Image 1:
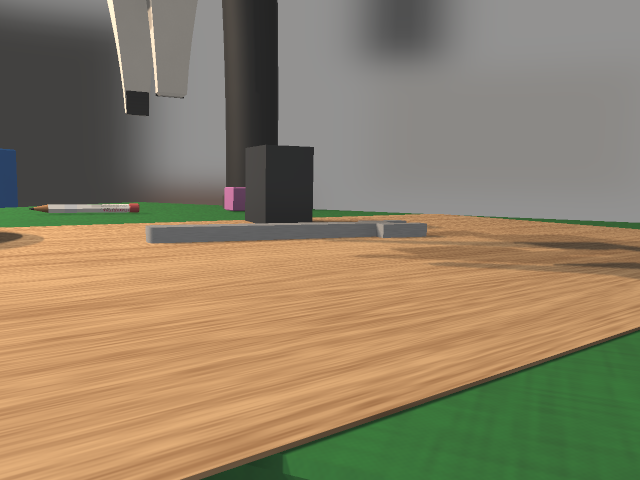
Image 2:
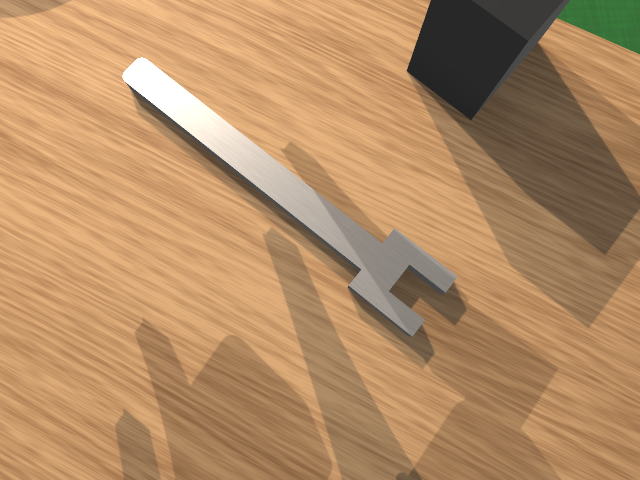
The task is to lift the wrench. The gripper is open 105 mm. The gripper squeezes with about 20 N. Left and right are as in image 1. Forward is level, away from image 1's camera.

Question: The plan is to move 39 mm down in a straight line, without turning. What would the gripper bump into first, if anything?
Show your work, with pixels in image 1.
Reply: Path of the gripper's tip: (151, 107) to (152, 167)
Height above the table: 89 mm to 50 mm
Nothing is in the way.
Answer: Nothing
